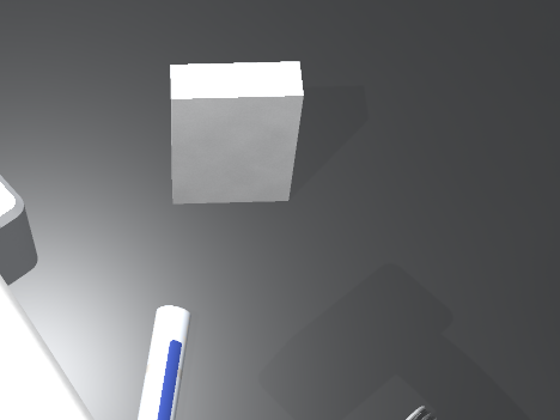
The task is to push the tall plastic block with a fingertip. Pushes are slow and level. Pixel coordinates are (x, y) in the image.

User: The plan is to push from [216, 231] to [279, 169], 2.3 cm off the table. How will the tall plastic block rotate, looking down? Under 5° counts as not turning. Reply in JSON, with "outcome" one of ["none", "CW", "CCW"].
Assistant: {"outcome": "CCW"}
